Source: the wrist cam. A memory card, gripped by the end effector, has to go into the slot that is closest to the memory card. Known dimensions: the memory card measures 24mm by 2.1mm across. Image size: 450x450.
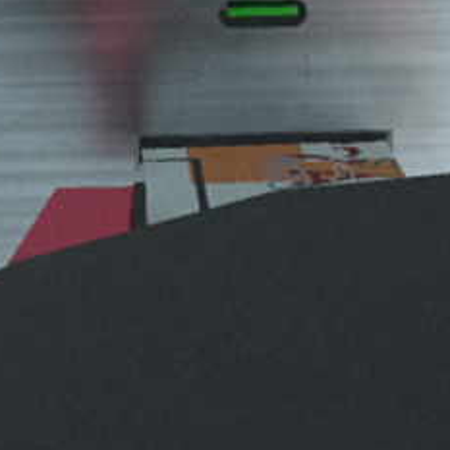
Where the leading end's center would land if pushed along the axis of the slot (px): (263, 150)

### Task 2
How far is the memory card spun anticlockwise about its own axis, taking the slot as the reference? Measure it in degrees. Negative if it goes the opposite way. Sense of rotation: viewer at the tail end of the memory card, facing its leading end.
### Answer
0
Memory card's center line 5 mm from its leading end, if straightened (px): (266, 171)
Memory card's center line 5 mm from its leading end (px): (269, 170)
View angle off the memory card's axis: 19°
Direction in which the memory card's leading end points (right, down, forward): [-0.02, -0.35, 0.94]

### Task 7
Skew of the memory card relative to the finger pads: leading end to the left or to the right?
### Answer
Left
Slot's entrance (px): (263, 150)
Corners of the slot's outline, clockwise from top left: (138, 138), (388, 133), (387, 161), (138, 166)

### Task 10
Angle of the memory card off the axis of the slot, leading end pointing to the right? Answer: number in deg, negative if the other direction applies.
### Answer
-2
